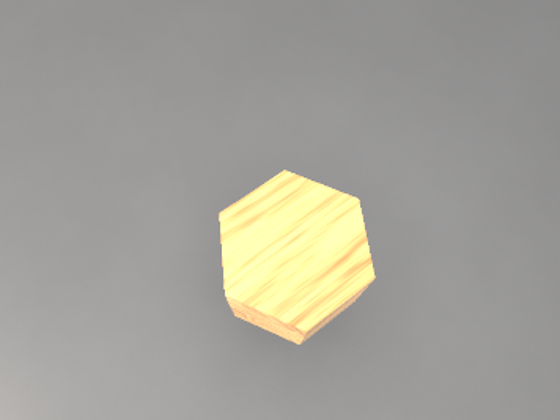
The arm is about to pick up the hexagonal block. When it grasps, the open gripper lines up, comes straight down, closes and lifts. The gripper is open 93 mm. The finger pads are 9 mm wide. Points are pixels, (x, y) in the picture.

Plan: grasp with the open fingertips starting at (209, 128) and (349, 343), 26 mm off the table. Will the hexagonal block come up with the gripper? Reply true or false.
true
